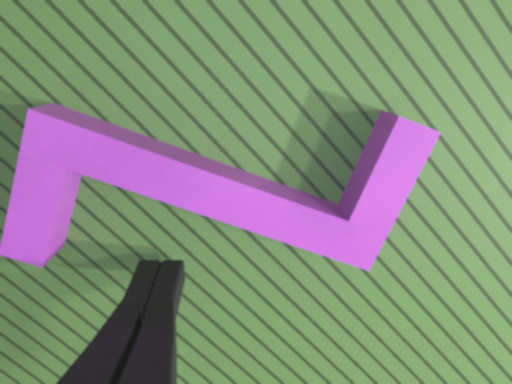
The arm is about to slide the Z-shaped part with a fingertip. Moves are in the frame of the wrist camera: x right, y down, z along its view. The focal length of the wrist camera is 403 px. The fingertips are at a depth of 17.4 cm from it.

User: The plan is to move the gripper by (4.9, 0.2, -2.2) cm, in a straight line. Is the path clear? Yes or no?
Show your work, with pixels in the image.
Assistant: Path of the gripper's tip: (162, 270) to (278, 287)
Height above the table: 0.7 cm to 3.0 cm
Nothing is in the way.
Answer: Yes

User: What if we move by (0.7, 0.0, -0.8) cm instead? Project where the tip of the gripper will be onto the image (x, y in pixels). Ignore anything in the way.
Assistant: (175, 274)

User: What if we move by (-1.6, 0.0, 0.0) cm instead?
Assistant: (126, 270)

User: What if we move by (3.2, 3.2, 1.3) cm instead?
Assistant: (238, 333)
